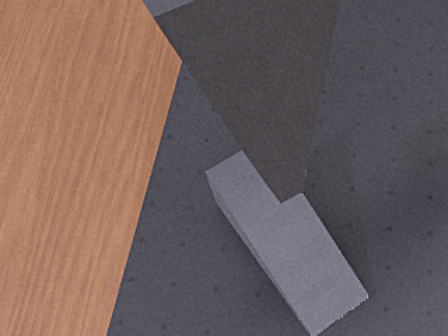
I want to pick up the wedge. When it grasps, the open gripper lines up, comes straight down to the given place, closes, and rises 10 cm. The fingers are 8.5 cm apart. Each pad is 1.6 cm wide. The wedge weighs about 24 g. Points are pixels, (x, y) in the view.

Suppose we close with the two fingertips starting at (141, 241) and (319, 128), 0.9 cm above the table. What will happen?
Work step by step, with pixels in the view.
Way in: clear.
The fingers overlap it by 1.8 cm from their tips.
Width at the pads: 2.5 cm
Once gripped, the pads press on it head-on.
Weight: about 24 g
Center of mass: (275, 222), 2.2 cm horizontally from the middle of where it's gripped
The pads can hold that.
Answer: It's held firmly, and lifts cleanly.
